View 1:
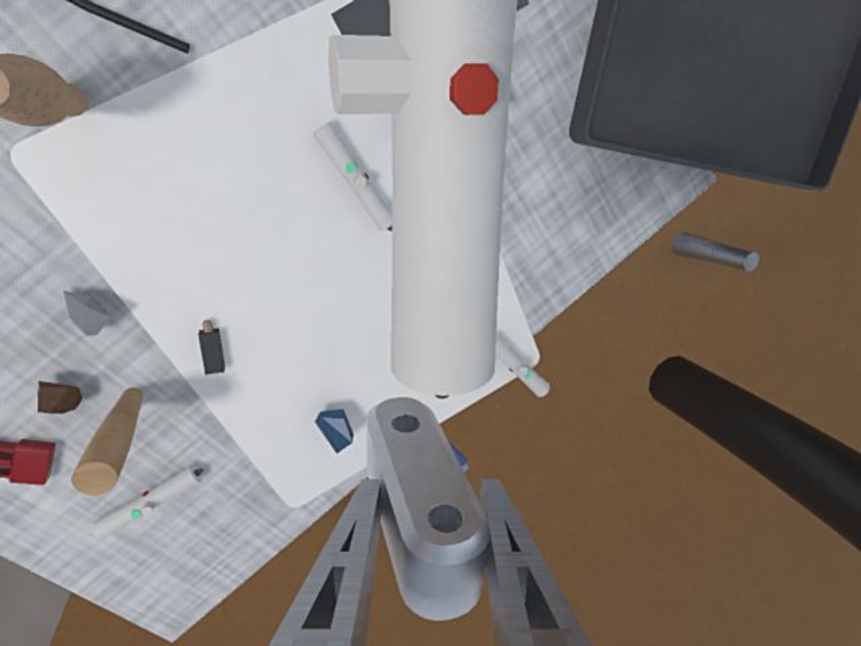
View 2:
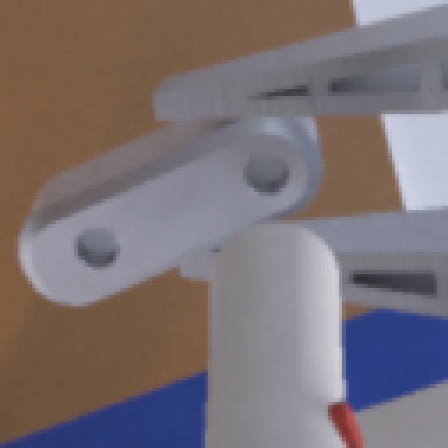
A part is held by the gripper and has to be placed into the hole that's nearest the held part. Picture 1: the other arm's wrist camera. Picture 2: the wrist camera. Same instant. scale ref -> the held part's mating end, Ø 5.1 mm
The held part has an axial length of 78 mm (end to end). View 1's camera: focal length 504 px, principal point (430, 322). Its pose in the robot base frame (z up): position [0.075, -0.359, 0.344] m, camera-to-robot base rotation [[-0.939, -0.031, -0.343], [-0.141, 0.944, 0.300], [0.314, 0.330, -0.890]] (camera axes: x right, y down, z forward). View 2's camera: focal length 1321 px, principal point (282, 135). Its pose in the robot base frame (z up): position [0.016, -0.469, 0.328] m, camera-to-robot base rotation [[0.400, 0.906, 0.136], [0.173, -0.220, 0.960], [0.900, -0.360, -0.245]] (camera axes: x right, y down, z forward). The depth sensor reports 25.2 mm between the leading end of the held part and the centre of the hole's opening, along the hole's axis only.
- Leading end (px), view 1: (441, 394)
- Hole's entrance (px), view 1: (445, 517)
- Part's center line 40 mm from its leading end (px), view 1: (451, 77)
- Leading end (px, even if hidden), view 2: (274, 262)
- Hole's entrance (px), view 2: (266, 173)
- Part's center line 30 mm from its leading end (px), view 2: (275, 400)
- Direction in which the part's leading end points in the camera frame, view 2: [-0.01, -0.33, 0.94]
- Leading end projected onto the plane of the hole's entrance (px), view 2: (272, 188)
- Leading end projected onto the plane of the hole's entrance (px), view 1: (432, 519)
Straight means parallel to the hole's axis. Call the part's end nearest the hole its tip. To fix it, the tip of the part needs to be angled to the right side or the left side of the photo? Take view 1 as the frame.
It needs to be angled to the left side.
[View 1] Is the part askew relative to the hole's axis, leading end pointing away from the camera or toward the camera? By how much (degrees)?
0°
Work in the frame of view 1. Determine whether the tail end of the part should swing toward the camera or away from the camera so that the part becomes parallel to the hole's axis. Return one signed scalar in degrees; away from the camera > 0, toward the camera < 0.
0
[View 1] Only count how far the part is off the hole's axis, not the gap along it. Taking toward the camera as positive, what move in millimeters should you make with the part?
-1 mm
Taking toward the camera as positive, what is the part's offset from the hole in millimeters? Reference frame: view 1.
1 mm
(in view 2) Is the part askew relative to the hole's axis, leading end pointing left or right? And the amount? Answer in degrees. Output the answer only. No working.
0°
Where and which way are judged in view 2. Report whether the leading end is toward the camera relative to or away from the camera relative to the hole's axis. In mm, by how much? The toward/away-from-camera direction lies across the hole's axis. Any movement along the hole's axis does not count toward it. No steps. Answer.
Away, 2 mm
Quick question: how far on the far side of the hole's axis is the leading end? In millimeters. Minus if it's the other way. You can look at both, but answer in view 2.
+2
